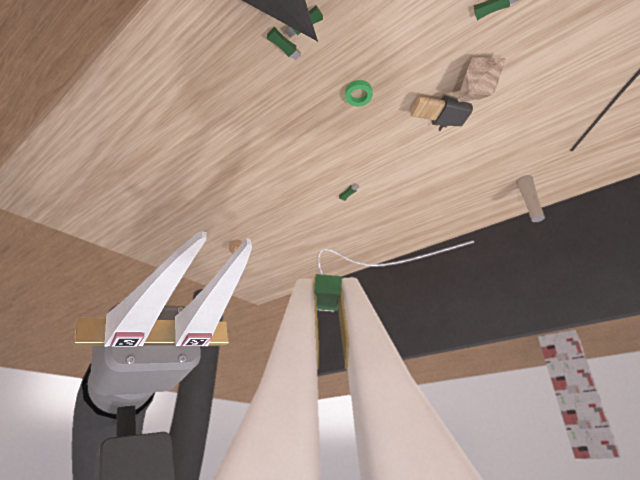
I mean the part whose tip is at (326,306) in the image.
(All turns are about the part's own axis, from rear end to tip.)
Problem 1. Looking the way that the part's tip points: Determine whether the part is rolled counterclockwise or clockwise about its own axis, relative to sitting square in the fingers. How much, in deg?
Clockwise, 5.9°
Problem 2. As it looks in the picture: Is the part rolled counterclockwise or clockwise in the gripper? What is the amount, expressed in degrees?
Clockwise, 5.9°
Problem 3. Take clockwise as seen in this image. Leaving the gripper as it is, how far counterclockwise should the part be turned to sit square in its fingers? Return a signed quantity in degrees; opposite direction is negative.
+5.9
